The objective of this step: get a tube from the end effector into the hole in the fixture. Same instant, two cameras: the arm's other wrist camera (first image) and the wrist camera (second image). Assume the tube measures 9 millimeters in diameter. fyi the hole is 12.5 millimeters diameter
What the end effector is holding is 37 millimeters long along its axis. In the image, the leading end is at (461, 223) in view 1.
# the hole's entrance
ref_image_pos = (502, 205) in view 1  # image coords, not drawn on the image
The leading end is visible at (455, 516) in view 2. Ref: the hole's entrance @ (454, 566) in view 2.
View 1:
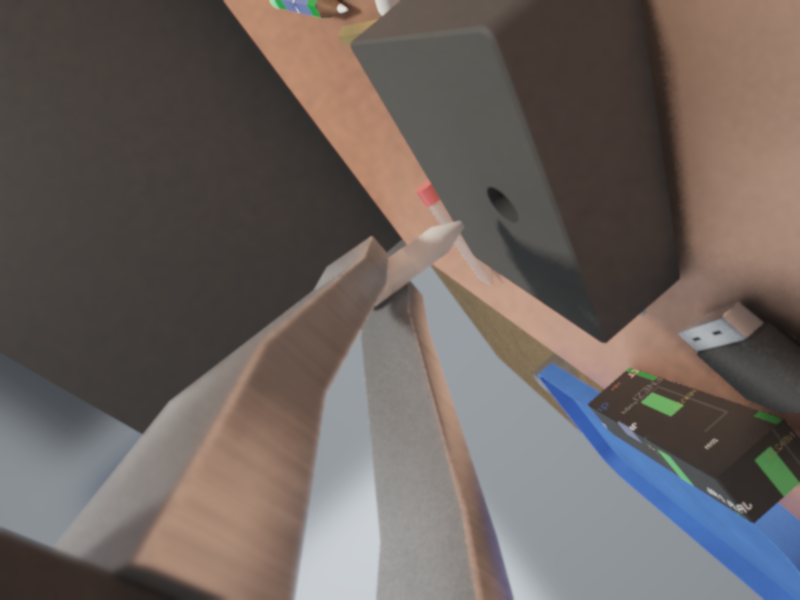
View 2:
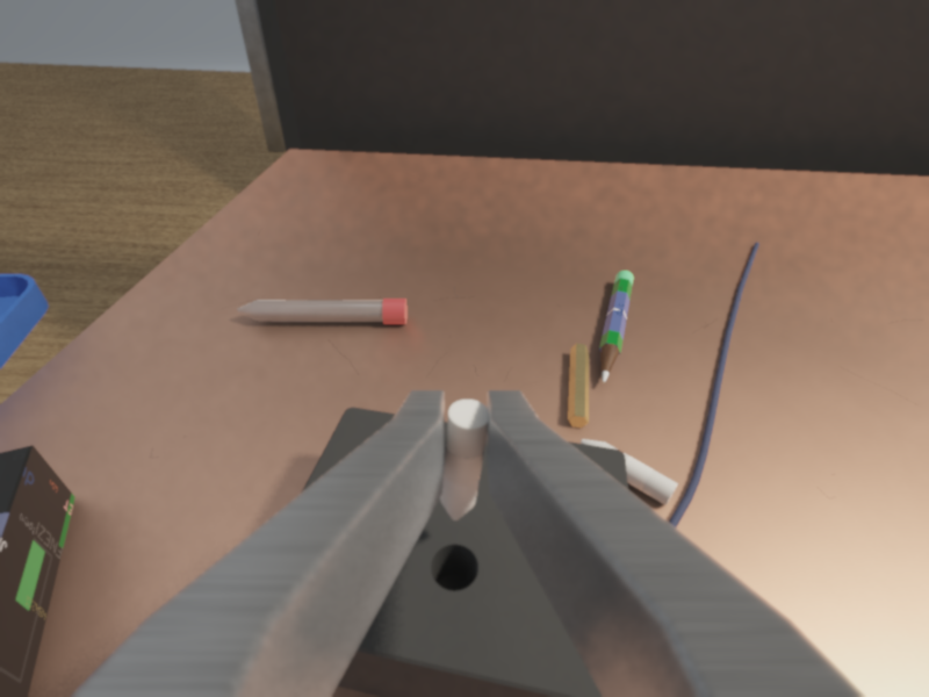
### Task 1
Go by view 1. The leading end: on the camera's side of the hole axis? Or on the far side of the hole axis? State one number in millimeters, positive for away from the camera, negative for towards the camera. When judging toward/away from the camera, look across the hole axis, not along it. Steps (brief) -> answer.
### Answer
View 1: leading end at (461, 223), hole at (502, 205)
View 2: leading end at (455, 516), hole at (454, 566)
Let g be the gap along the axis, d the offset away from view 1's camera, and s the offset downward in view 1
s ≈ -3.5 mm
In view 1 it looks 12.0 mm out along the axis: 0.94 g + 0.34 d + 0.01 s = 12.0
In view 2 it looks 12.0 mm out along the axis: 0.45 g + 0.8 d - 0.39 s = 12.0
Solving: g = 10.0 mm, d = 7.6 mm
Answer: +7.6
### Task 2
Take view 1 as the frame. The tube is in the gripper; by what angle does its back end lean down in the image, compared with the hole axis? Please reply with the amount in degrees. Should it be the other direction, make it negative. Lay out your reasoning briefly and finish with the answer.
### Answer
Leading end at (461, 223)
20 mm back along its center line: (406, 263)
If it were straight, that would be at (410, 268)
The difference has a component of 5.3 px up in the image
At about 3.41 px/mm, that's 5.3 / 3.41 = 1.6 mm
Its back end leans asin(1.6 / 20) = 5° that way, so its leading end points down in the image
Answer: -5
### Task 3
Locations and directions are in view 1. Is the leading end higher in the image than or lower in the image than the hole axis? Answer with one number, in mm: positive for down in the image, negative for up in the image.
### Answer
-3.5
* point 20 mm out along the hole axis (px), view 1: (447, 252)
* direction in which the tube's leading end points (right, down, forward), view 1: [0.81, -0.59, 0.01]
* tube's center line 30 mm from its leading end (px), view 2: (466, 437)
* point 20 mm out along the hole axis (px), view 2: (455, 524)
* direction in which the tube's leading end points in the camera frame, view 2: [-0.09, 0.80, 0.59]
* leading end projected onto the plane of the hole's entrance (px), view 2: (454, 537)
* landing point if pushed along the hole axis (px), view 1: (487, 201)
